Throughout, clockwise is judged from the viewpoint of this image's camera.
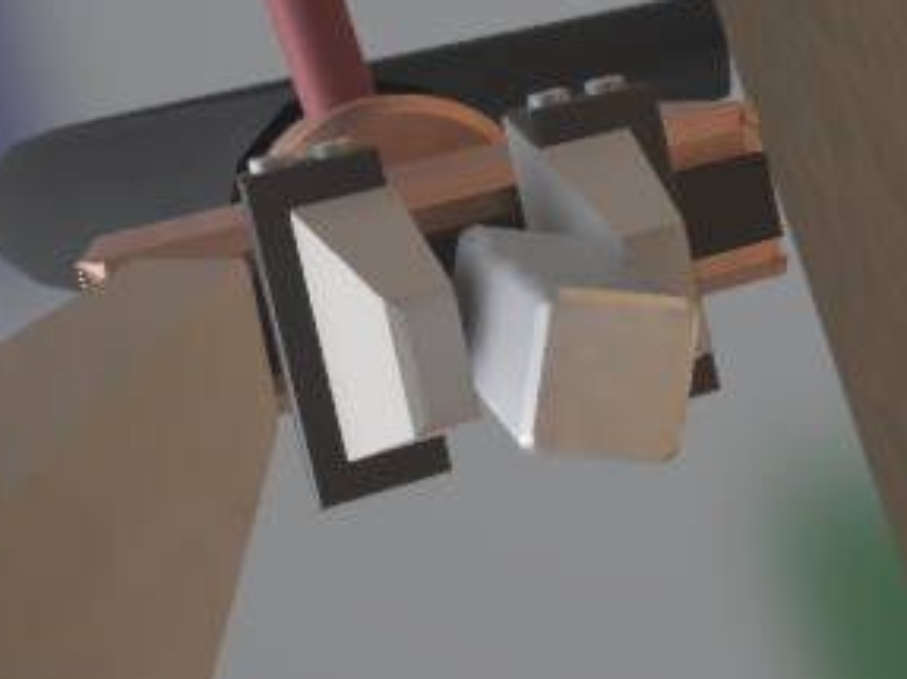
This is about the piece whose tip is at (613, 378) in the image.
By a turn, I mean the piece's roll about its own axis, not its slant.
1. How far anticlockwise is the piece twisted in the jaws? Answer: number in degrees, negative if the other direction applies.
-20
